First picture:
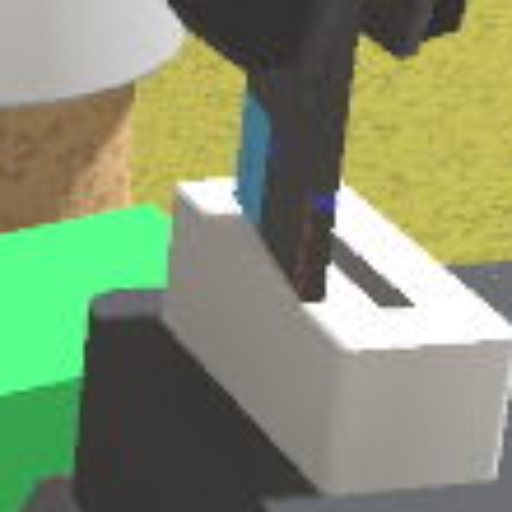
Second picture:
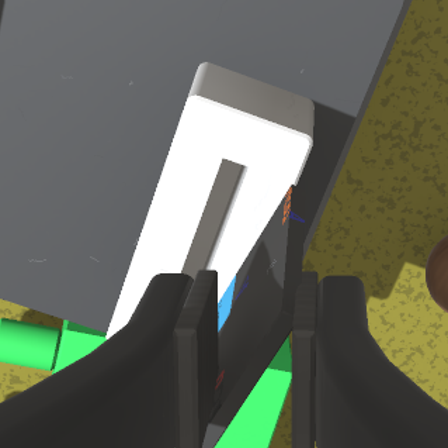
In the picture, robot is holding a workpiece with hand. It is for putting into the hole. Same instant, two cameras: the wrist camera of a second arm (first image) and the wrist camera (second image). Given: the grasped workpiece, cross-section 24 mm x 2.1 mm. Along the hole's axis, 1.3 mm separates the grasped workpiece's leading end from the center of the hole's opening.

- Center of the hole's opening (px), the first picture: x=338, y=252
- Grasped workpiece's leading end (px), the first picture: x=276, y=248
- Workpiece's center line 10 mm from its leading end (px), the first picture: x=289, y=140
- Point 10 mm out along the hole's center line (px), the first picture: x=352, y=146
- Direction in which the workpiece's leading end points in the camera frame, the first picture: [-0.05, 0.90, 0.44]
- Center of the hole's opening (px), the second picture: x=204, y=246
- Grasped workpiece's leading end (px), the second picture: x=253, y=260
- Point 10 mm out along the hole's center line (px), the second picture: x=196, y=282
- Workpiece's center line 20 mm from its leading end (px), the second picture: x=242, y=340
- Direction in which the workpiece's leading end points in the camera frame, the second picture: [0.02, -0.45, 0.90]
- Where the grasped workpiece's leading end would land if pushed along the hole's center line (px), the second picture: x=254, y=255
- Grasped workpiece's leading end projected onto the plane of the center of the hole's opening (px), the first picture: x=275, y=262
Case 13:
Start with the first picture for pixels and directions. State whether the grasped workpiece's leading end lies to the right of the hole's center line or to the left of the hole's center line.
Left
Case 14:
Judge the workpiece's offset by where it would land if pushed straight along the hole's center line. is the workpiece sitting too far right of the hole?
no
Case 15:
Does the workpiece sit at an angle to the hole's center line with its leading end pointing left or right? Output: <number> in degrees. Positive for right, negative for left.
0
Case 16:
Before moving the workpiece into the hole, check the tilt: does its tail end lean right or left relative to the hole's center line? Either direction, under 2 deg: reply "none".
none
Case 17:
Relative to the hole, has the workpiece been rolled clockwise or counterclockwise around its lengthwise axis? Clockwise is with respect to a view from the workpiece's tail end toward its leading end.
Clockwise
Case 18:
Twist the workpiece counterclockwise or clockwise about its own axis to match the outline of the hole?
Counterclockwise
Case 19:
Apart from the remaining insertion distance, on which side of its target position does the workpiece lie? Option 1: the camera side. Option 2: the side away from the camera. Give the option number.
1
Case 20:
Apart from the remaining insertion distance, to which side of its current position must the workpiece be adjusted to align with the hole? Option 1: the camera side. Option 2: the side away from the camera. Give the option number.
2
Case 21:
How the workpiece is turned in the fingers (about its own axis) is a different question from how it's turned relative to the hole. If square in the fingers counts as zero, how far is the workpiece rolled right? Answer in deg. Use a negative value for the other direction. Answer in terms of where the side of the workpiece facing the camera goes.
-30
